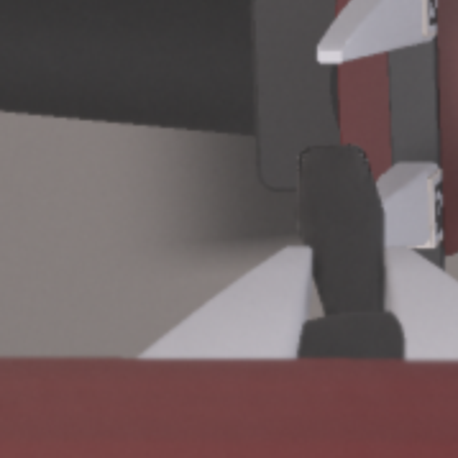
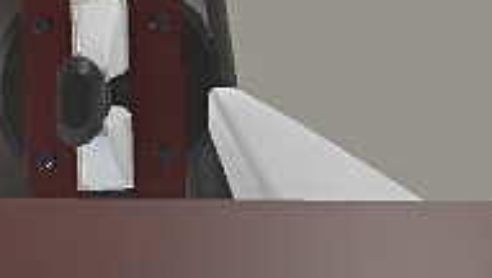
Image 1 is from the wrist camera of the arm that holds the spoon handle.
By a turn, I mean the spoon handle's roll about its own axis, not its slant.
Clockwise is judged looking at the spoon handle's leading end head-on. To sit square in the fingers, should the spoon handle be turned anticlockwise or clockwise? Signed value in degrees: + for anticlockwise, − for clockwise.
5
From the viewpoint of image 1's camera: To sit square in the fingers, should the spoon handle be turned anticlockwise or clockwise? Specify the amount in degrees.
Clockwise, 5 deg
